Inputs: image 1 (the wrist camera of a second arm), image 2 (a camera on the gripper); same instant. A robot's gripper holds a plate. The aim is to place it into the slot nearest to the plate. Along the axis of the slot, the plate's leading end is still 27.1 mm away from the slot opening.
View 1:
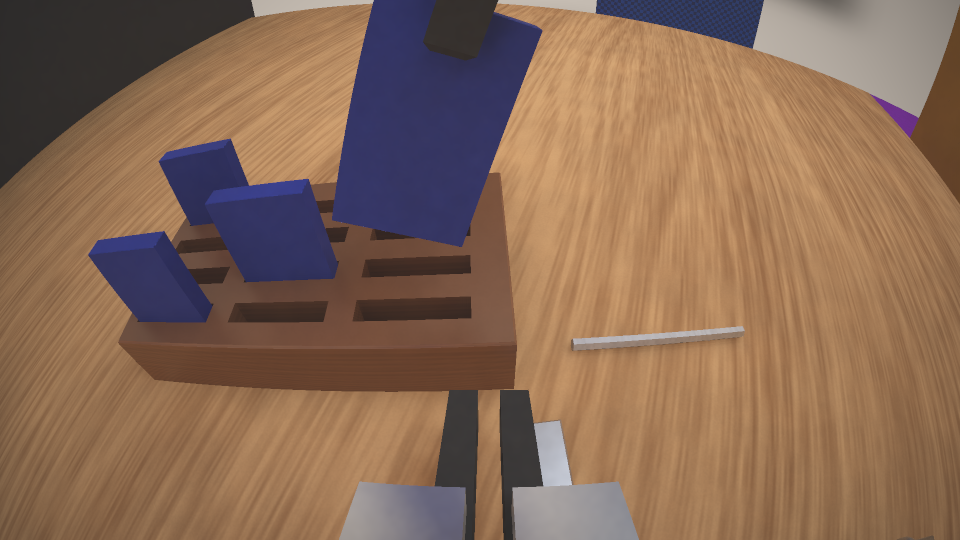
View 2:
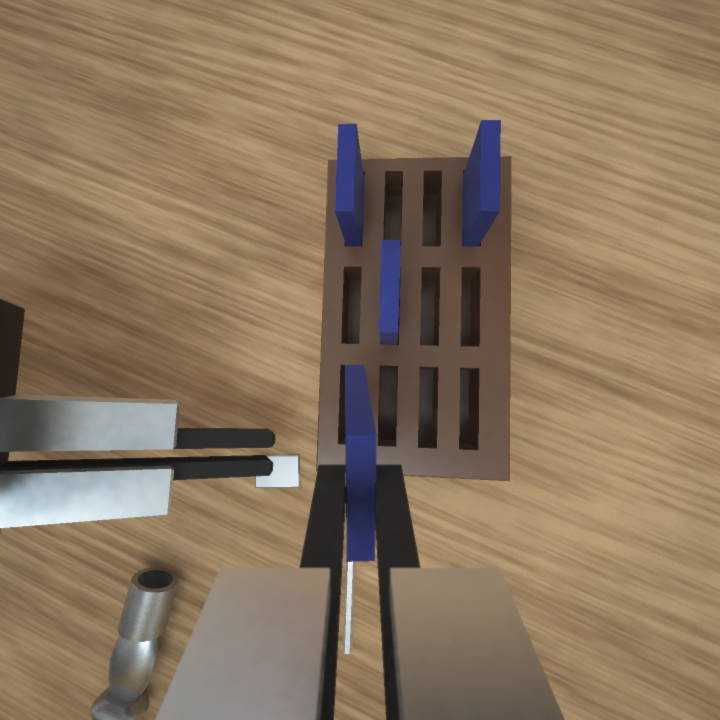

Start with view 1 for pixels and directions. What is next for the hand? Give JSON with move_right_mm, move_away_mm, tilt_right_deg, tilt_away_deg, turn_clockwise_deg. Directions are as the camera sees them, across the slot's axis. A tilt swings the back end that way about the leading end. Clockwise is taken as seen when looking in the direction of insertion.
{"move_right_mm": -1.4, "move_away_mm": -5.4, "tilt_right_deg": -21, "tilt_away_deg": -2, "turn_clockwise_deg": 1}
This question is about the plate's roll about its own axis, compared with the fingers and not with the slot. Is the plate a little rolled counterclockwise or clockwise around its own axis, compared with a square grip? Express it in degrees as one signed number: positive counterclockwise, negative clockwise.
0
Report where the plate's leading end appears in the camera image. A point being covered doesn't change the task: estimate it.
(398, 226)
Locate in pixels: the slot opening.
(411, 309)
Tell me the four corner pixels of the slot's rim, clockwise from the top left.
(356, 300), (471, 296), (471, 318), (352, 321)
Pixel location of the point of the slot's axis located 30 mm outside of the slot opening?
(393, 232)
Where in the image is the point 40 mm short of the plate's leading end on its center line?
(438, 77)
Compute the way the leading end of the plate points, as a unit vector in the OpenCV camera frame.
[-0.31, 0.74, 0.60]
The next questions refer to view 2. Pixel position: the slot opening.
(348, 404)
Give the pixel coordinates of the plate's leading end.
(354, 407)
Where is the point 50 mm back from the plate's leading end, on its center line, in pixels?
(359, 484)
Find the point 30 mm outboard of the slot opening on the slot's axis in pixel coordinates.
(338, 407)
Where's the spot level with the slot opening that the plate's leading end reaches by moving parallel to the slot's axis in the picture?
(360, 404)
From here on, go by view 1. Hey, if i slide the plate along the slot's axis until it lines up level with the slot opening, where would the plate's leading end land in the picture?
(413, 294)
